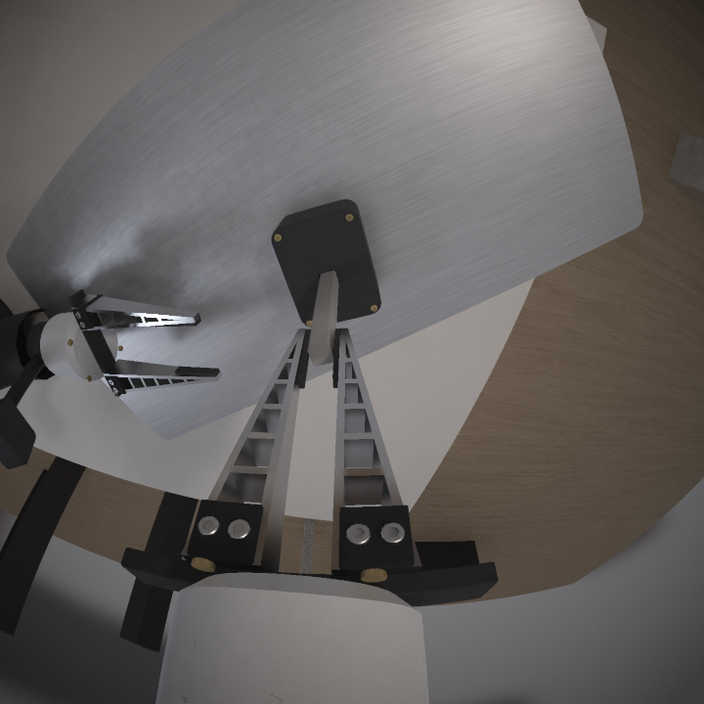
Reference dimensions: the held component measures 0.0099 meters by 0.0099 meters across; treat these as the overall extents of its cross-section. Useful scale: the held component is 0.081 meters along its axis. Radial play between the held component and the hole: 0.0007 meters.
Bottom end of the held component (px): [329, 278]
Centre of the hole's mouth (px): [329, 279]
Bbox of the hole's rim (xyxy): [317, 269, 340, 289]
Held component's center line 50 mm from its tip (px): [325, 318]
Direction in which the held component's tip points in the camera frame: [0.00, -0.55, 0.83]
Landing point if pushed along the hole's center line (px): [329, 278]

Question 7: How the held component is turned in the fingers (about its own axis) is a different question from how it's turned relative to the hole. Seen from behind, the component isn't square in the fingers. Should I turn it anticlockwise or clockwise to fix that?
clockwise

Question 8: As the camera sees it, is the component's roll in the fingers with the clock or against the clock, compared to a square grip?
against the clock

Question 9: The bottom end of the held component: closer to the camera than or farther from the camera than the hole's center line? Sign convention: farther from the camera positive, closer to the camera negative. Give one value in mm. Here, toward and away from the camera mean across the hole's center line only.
-0.5

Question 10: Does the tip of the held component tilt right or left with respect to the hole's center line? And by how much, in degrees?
0°
